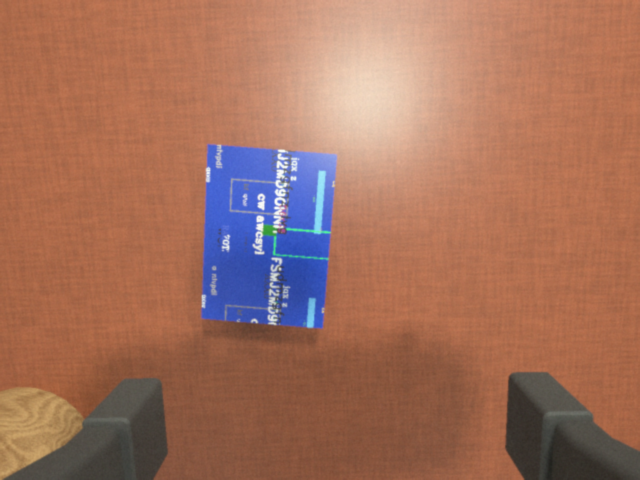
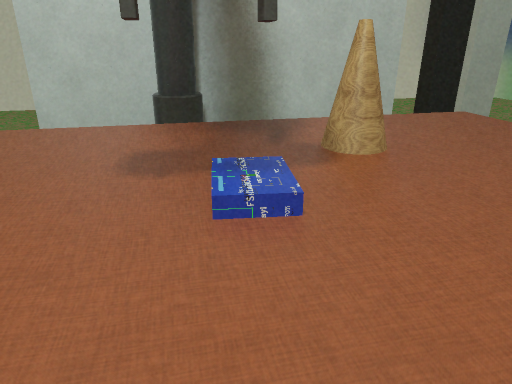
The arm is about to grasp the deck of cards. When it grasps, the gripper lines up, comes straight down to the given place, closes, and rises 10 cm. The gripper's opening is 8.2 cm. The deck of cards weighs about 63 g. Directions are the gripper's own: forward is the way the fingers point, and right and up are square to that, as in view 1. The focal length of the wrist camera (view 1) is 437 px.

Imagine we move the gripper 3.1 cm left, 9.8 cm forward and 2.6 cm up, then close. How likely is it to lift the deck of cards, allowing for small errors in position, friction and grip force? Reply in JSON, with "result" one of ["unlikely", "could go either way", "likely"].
{"result": "unlikely"}

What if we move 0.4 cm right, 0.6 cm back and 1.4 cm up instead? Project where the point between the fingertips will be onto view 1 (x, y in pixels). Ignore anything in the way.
[352, 371]

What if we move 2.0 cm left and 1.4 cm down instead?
[256, 467]

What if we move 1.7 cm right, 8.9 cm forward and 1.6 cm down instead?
[370, 335]
